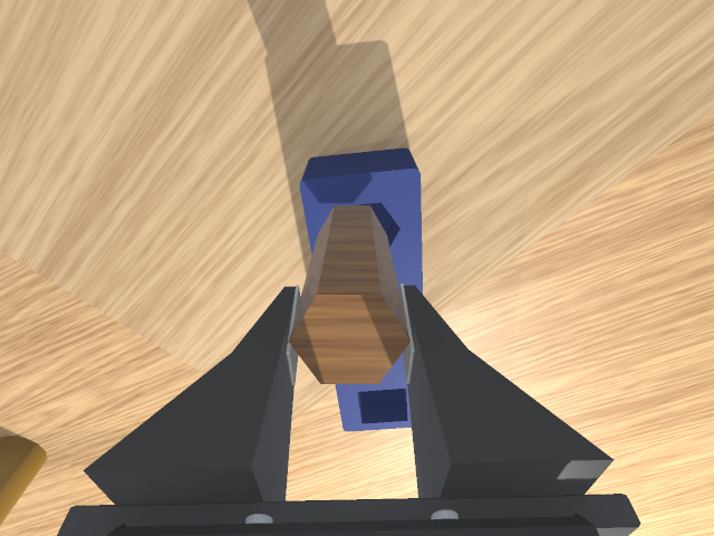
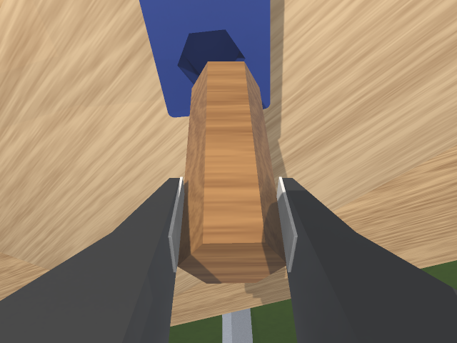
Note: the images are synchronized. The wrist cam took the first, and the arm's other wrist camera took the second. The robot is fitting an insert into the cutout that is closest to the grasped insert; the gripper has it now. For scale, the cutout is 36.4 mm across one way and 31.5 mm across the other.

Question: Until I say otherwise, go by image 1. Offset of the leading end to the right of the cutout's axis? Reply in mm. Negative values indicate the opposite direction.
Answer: -7.2

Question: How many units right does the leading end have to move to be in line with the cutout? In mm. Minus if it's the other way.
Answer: 7.2

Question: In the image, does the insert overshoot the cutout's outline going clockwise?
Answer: Yes.

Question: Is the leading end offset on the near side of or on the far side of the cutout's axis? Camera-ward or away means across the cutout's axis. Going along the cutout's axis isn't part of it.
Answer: Near side

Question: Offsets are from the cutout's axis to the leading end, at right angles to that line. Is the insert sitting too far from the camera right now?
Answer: No

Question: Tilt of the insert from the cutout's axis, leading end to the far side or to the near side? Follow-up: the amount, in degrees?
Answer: Far side, 7.2°

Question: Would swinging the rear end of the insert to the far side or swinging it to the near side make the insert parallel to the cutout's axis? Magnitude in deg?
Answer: Far side, 7.2°
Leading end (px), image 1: (352, 235)
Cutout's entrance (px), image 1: (366, 231)
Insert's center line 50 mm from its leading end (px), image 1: (351, 277)
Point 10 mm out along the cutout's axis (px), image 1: (366, 240)
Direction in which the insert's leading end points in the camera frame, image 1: [0.00, -0.40, 0.92]
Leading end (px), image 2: (225, 88)
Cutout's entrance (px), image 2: (211, 62)
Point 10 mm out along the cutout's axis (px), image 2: (210, 70)
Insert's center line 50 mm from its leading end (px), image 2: (228, 162)
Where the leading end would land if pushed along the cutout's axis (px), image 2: (225, 73)
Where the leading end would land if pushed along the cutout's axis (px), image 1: (352, 220)

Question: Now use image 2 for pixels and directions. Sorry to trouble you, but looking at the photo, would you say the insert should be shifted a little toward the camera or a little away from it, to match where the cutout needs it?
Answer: toward
